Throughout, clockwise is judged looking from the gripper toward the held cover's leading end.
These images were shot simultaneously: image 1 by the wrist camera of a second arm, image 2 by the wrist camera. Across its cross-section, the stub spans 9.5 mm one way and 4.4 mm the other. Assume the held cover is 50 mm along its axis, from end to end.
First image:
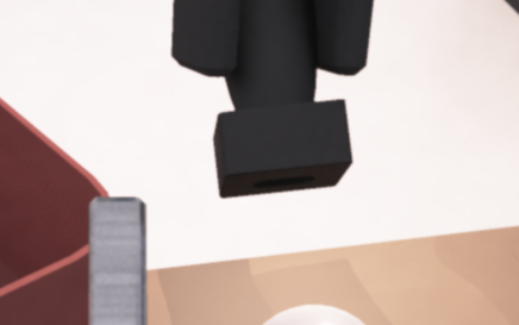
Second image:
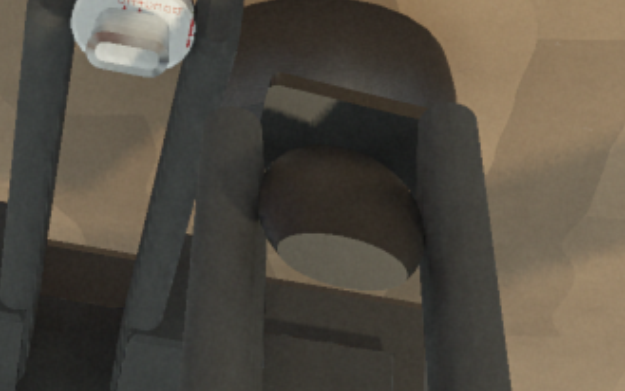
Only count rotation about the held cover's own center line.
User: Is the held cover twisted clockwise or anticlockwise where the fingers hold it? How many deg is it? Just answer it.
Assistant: clockwise, 15 degrees
